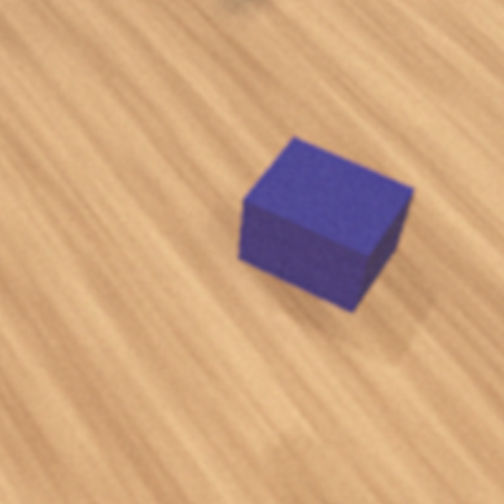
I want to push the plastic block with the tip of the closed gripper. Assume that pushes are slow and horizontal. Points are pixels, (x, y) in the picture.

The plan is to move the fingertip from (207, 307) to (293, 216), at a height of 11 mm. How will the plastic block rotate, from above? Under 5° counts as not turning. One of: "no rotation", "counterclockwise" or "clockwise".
clockwise
